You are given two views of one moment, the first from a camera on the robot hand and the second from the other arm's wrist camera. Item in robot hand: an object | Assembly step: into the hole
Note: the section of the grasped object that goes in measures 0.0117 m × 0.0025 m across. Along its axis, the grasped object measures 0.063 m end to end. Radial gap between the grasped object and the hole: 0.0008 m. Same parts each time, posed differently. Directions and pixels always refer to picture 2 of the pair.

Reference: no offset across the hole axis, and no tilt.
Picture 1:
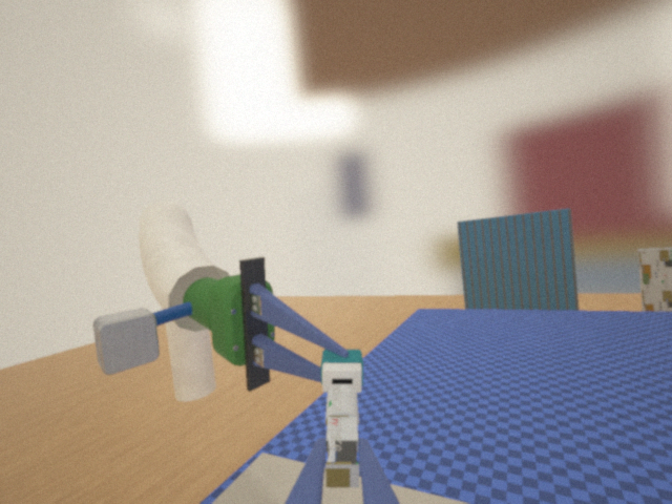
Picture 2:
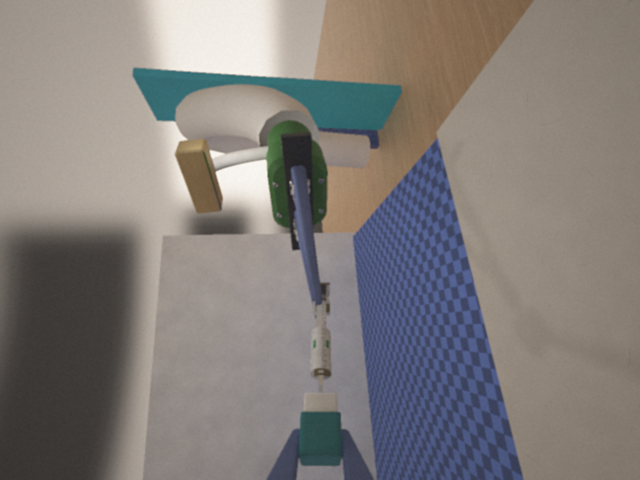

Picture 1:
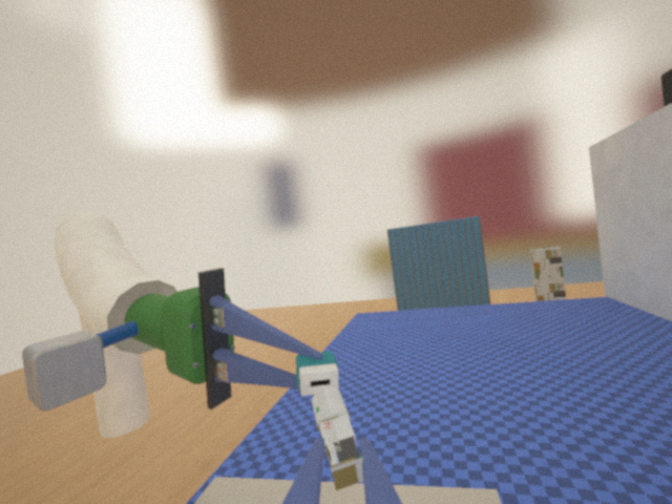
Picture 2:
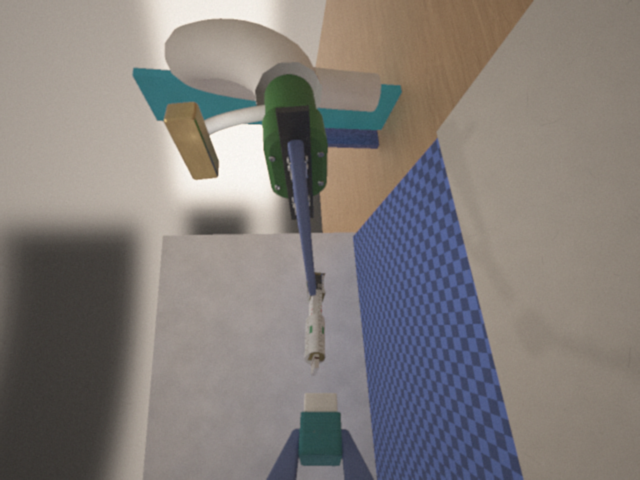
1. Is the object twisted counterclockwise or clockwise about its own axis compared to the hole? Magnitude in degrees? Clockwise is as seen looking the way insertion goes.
10 degrees counterclockwise
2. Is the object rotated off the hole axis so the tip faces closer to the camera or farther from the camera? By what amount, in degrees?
0 degrees
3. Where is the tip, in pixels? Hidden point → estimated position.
x=314, y=372
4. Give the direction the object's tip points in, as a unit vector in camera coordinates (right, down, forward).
[0.00, 0.71, -0.70]
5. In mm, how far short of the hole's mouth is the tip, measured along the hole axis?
14.5 mm

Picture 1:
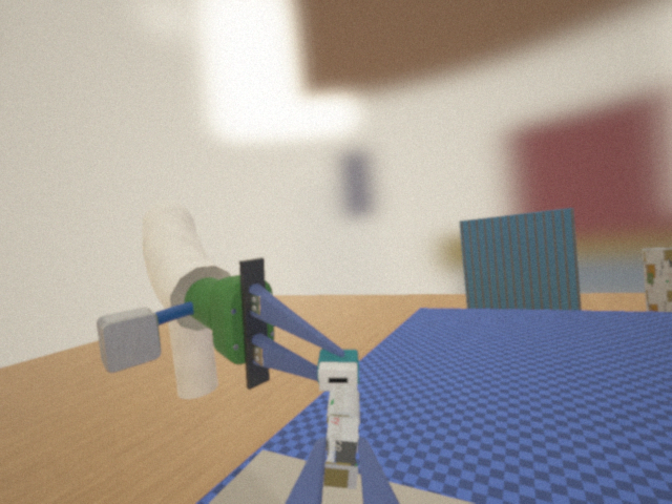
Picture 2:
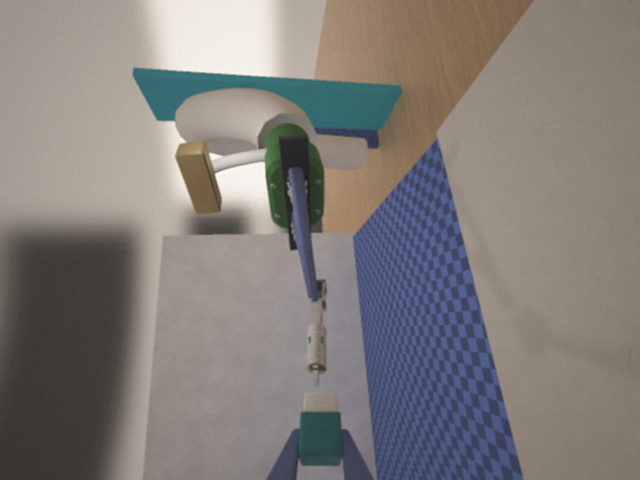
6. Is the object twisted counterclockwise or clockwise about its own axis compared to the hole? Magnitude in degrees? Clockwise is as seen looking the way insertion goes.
4 degrees clockwise
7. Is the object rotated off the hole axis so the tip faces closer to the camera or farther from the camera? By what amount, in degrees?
1 degree farther
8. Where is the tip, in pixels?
x=315, y=383
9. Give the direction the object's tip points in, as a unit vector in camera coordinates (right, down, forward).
[-0.02, 0.73, -0.68]
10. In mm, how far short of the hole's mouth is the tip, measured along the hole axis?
10.1 mm

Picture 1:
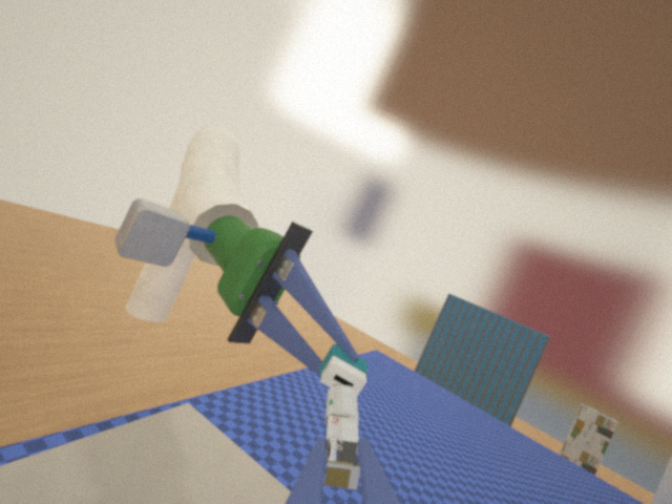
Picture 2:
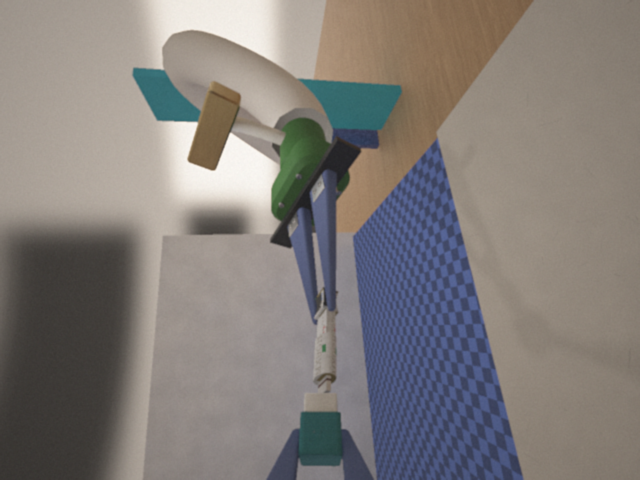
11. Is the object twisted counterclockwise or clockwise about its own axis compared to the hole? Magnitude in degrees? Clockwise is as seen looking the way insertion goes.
22 degrees counterclockwise
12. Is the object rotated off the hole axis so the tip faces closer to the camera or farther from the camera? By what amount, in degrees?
3 degrees closer
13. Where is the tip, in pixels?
x=324, y=394
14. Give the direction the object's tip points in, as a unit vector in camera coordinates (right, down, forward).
[-0.04, 0.68, -0.74]
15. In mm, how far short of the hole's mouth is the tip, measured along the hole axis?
3.2 mm
